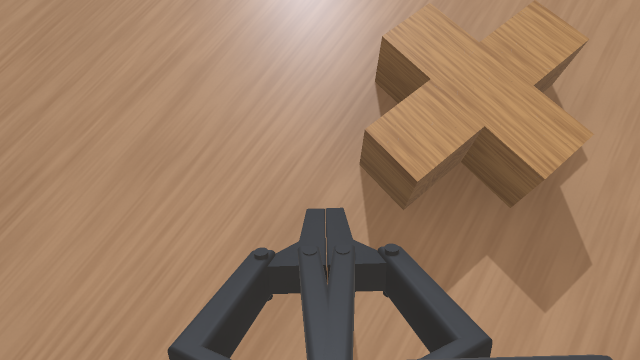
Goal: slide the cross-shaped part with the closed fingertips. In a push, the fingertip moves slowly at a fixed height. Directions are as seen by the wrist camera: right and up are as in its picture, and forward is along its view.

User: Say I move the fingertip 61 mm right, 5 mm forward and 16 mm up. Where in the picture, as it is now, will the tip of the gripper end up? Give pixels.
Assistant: (477, 177)

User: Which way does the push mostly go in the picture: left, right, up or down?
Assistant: right

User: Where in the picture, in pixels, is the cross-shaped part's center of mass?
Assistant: (469, 104)

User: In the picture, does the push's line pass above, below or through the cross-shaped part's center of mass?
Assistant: Below it

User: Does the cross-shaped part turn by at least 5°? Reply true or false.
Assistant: true

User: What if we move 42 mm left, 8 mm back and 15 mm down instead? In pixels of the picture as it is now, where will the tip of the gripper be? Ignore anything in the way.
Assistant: (210, 262)

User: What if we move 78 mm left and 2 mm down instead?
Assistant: (124, 226)
